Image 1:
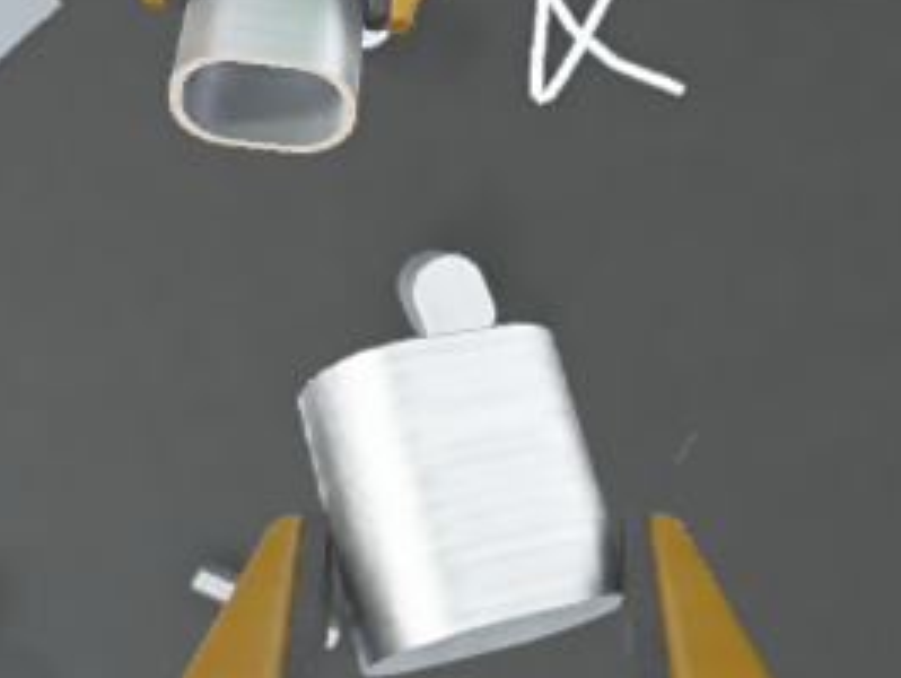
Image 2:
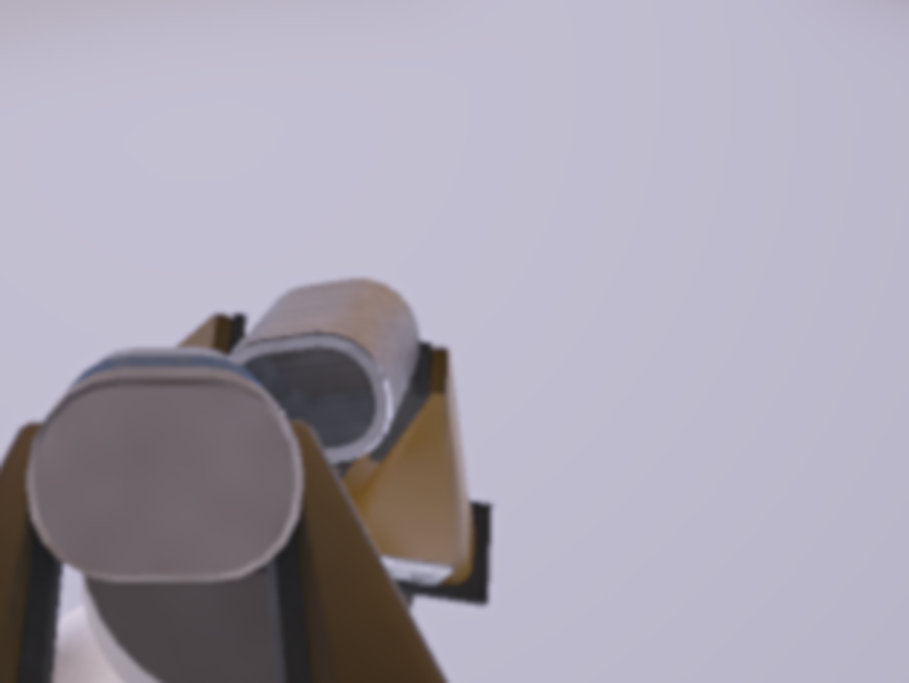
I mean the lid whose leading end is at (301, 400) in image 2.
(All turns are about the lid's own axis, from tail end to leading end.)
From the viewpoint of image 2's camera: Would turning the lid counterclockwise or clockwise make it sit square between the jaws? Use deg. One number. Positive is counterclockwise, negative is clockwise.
-23
